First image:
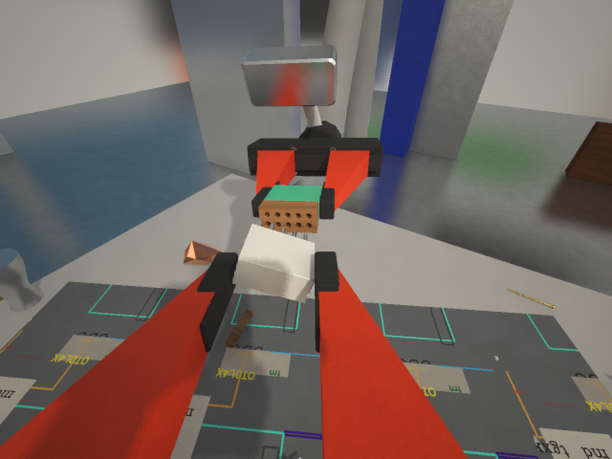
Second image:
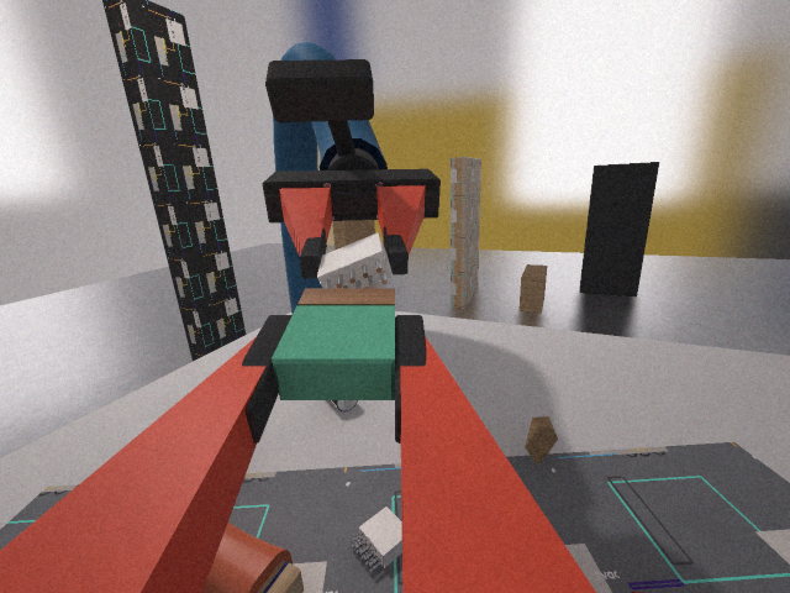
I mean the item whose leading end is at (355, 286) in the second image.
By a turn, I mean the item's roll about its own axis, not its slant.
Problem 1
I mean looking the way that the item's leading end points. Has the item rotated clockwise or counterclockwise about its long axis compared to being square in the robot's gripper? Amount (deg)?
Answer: 21° clockwise
